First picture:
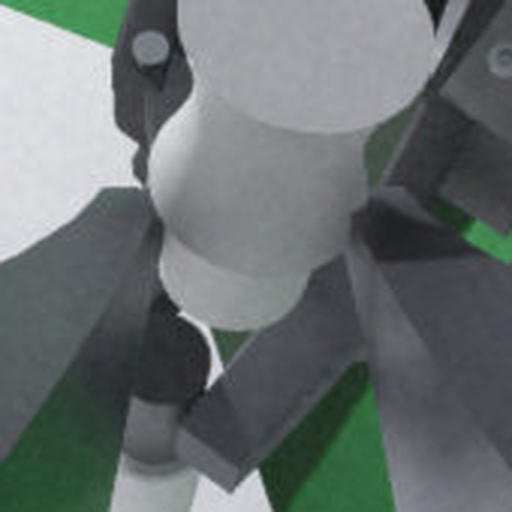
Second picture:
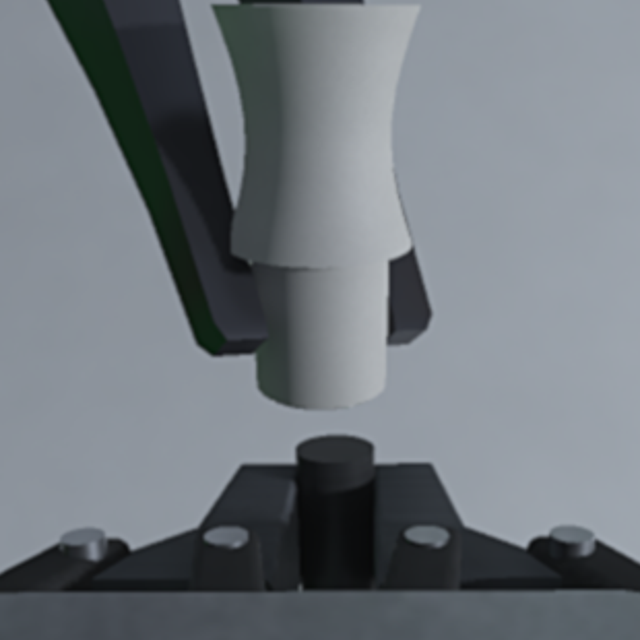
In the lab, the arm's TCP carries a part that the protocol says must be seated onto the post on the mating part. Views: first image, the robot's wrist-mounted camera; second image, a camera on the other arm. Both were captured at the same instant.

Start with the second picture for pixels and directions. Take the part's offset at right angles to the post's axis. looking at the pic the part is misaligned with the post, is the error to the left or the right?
to the left
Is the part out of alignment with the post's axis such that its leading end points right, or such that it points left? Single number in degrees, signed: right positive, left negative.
-1
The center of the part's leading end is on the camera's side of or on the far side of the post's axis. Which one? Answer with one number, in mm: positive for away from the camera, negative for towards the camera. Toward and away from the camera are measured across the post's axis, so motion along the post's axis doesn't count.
-9.4
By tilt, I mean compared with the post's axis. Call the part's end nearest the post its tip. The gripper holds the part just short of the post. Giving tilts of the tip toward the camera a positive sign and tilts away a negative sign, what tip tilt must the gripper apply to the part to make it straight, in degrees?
+7°
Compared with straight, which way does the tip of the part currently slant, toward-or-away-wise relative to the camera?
Away from the camera
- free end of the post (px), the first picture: x=162, y=358
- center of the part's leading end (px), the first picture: x=232, y=264
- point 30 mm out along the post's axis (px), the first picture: x=175, y=257
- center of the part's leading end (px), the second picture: x=321, y=384
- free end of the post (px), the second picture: x=335, y=447
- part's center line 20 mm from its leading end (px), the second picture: x=319, y=217
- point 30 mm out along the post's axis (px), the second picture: x=331, y=222
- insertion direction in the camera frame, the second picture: [0.01, 0.93, 0.36]
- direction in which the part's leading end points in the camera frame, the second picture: [0.00, 0.88, 0.47]
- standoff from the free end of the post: 11.9 mm
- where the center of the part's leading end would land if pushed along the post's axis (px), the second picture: x=323, y=474
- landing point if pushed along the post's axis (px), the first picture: x=223, y=303
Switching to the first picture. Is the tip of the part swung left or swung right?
It's swung left.
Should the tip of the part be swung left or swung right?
It should be swung right.
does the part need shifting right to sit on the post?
no
